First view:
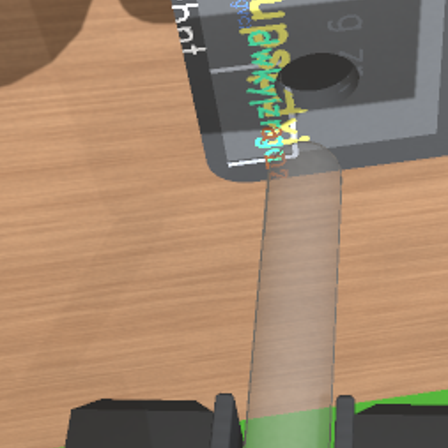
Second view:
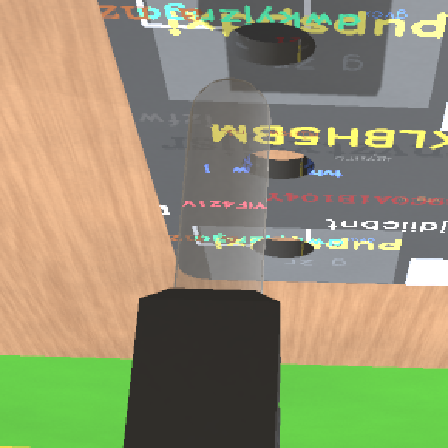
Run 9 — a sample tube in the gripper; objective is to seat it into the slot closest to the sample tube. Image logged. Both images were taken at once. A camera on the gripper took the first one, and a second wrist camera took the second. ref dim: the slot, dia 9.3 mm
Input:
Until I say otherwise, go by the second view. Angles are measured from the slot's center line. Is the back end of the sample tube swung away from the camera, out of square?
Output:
No

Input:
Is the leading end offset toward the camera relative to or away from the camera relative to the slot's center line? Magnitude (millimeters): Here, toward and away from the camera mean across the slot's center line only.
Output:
Toward, 2 mm

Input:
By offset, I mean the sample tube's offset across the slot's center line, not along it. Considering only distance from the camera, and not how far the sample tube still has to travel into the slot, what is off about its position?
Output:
It is too close to the camera
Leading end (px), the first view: (306, 149)
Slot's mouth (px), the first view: (317, 82)
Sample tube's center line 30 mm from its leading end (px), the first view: (290, 399)
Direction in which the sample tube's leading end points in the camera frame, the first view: [0.00, -0.85, 0.53]
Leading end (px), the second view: (232, 87)
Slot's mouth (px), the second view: (271, 44)
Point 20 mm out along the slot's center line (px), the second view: (262, 224)
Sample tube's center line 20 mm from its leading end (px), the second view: (220, 259)
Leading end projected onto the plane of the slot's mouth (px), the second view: (235, 33)
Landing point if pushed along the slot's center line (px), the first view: (299, 105)

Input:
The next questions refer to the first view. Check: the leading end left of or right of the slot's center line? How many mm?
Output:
Left, 2 mm

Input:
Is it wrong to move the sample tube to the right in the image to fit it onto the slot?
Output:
No
